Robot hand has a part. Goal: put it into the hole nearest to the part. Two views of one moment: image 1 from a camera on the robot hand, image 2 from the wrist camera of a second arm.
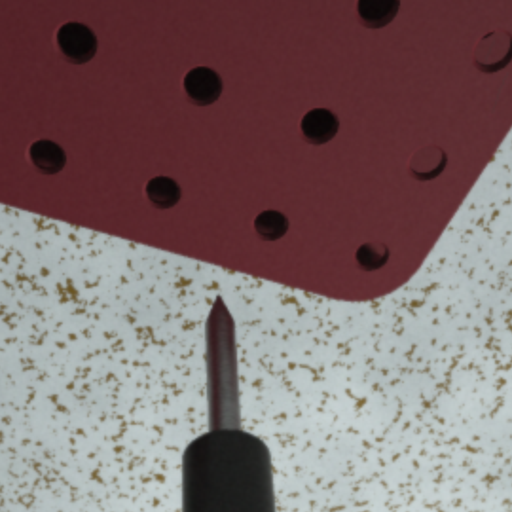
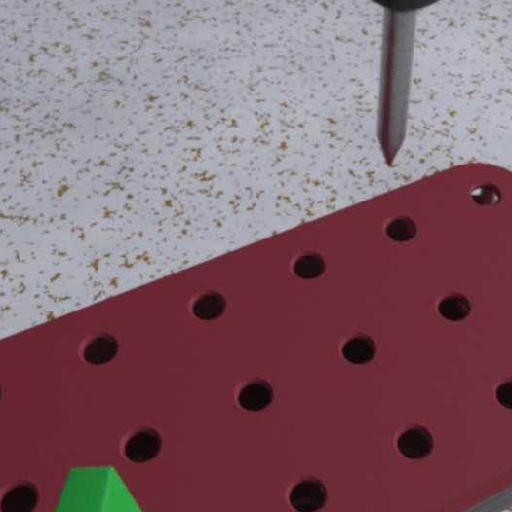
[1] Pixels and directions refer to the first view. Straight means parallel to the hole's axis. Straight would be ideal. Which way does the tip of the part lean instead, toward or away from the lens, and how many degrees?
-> Away from the lens, 2°
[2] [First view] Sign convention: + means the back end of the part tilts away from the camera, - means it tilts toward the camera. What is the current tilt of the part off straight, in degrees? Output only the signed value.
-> -2
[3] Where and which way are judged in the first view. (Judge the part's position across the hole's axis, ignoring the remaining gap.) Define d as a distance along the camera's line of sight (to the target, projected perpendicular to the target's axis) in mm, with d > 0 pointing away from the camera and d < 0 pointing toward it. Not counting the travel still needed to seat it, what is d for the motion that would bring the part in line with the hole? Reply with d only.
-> -1.2
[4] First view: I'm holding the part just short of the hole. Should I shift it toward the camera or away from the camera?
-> I should shift it toward the camera.
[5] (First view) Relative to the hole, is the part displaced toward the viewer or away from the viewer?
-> Away from the viewer
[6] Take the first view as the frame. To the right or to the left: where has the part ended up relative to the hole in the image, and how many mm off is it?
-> To the right, 1.8 mm
